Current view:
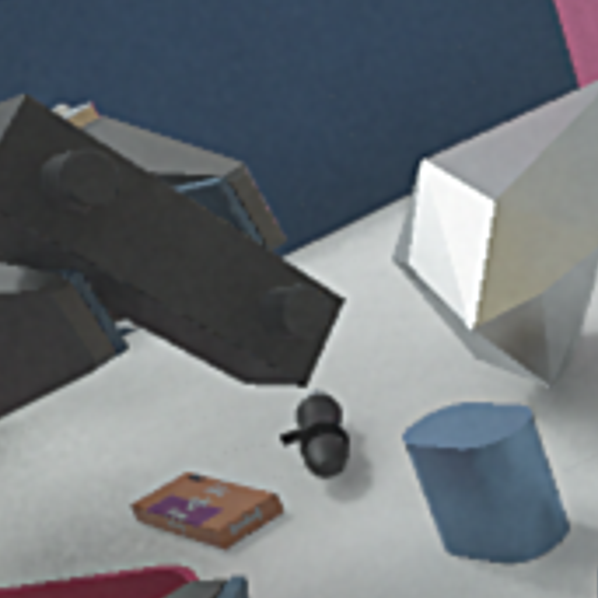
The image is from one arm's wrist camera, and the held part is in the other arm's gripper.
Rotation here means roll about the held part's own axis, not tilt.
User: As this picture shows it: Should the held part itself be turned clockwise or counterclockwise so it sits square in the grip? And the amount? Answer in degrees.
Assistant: 29.3 degrees clockwise
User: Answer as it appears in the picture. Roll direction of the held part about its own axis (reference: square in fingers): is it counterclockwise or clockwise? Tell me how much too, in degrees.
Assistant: 29.3 degrees counterclockwise
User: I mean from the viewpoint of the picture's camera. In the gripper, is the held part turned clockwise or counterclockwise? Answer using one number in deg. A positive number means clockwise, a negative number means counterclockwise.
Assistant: -29.3
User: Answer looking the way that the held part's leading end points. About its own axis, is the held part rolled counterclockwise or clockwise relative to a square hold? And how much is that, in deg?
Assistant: 29.3 degrees clockwise
